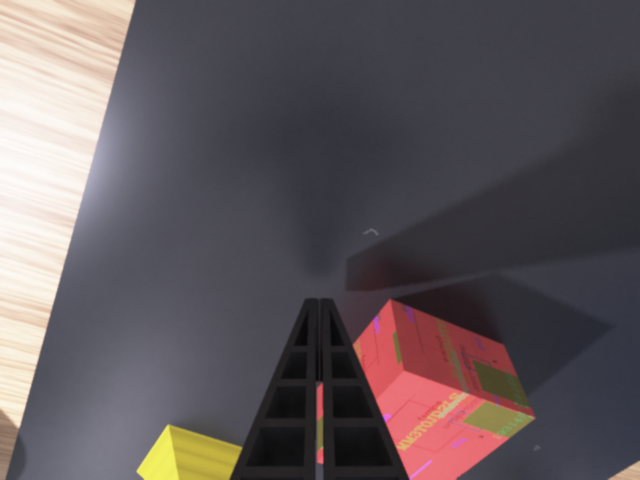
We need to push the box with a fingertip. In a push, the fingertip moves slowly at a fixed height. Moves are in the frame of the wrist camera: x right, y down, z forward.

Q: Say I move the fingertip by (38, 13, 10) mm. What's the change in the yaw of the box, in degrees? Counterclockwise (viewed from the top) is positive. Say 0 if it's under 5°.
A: -26

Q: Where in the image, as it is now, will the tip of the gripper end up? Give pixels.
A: (418, 345)

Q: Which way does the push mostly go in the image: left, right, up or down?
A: right

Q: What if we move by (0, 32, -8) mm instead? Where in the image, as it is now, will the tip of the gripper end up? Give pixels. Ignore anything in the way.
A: (319, 410)

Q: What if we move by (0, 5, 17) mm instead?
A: (319, 319)

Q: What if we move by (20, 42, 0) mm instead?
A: (373, 429)
